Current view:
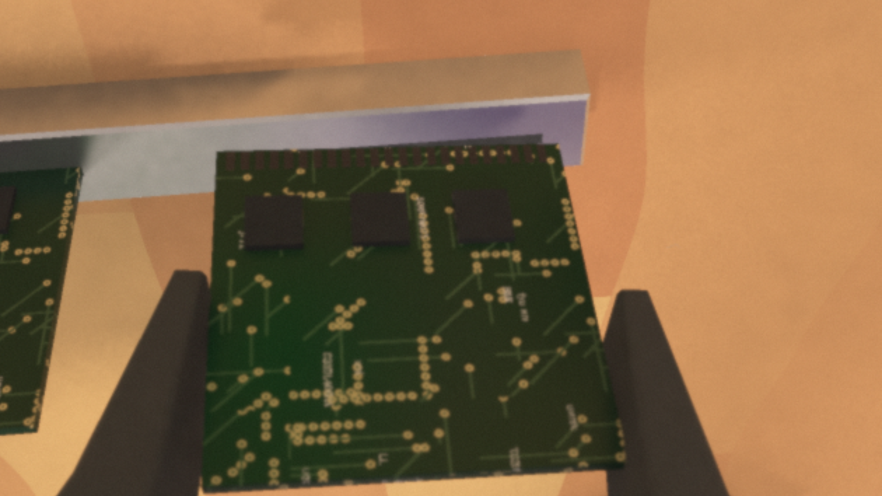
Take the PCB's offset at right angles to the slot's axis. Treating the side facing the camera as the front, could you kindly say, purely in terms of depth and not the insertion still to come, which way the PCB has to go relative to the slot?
Toward the back
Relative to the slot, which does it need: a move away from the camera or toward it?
away
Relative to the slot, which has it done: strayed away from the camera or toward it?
toward
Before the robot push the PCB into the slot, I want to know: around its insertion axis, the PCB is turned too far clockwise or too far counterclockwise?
Too far clockwise
